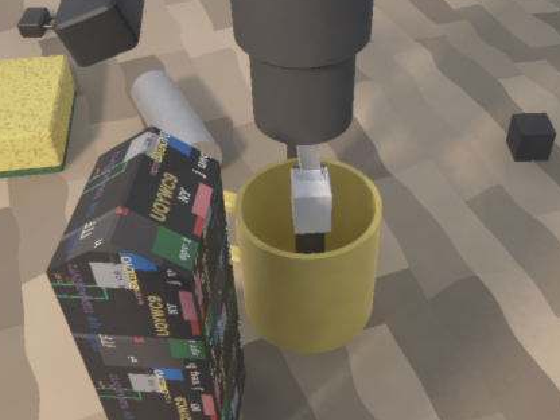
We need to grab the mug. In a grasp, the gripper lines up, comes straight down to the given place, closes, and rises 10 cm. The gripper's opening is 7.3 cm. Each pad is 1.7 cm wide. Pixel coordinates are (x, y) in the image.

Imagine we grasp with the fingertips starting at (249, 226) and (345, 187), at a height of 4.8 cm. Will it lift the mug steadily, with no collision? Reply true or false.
false
